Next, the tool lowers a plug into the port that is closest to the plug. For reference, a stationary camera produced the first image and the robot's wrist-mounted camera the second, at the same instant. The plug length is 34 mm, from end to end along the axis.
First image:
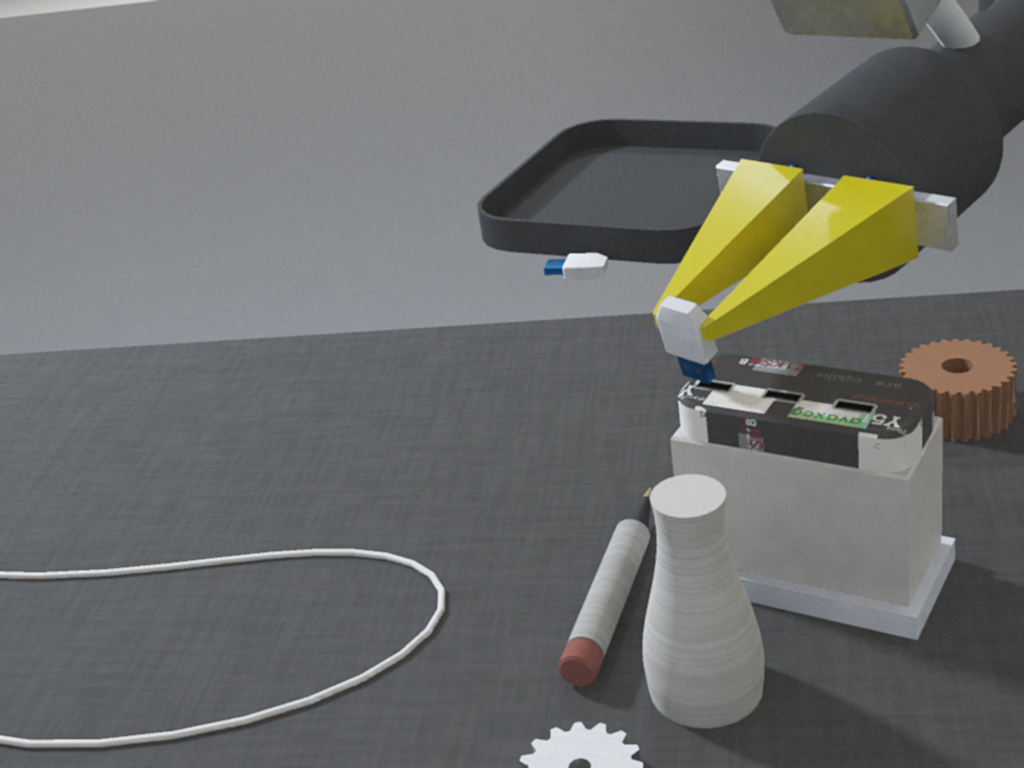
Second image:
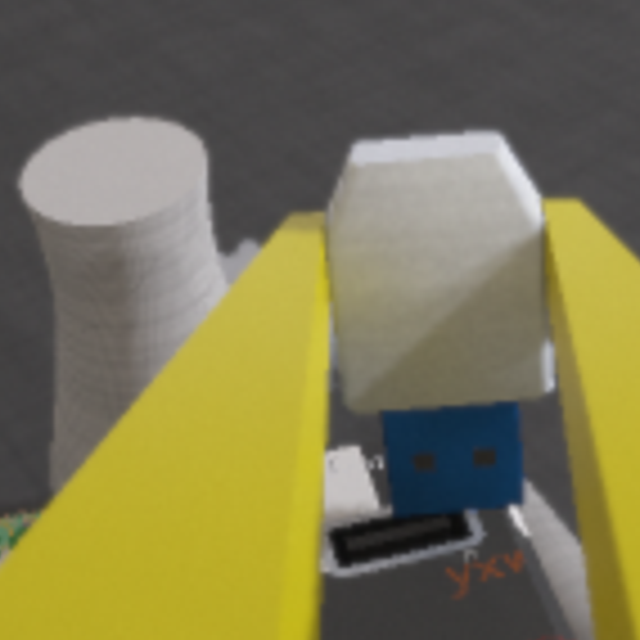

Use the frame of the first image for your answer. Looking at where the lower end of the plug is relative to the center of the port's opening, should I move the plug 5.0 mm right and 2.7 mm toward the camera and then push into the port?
No. Swing the plug's upper end 8.5° right and 12.4° away from the camera, pivoting on its tip. Twist it 13.8° counterclockwise, as seen from its upper end. Then make that move, and guide it straight in.
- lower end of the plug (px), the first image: [699, 376]
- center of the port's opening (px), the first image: [714, 385]
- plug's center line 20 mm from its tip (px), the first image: [687, 335]
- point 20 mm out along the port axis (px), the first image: [710, 336]
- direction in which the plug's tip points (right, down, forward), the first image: [0.30, 0.72, 0.63]
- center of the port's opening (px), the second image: [399, 534]
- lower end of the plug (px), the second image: [458, 500]
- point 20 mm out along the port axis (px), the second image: [382, 376]
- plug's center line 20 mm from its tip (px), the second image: [440, 303]
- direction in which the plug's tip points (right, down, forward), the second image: [0.09, 0.98, 0.20]
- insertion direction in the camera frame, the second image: [0.06, 0.89, 0.44]
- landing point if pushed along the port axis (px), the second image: [460, 521]
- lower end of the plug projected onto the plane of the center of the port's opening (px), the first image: [700, 383]
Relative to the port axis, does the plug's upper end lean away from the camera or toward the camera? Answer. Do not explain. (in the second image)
away
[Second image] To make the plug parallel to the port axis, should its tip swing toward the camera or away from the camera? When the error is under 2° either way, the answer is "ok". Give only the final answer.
away
